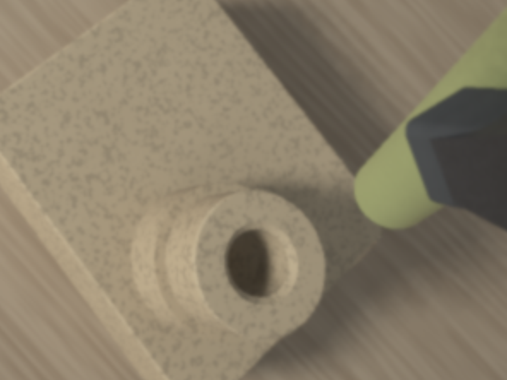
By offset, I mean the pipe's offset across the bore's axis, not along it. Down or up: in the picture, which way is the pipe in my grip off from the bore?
up
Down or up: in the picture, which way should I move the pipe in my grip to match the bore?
down
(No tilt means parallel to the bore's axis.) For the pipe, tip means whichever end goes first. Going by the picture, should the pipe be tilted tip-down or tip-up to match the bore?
tip-up
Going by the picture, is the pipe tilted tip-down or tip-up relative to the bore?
tip-down
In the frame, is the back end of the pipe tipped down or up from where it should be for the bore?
up
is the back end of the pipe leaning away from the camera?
no
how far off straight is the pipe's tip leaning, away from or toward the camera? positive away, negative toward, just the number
+19°
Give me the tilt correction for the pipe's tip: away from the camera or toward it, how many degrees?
Toward the camera, 19°
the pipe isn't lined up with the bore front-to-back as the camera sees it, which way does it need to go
forward, toward the camera
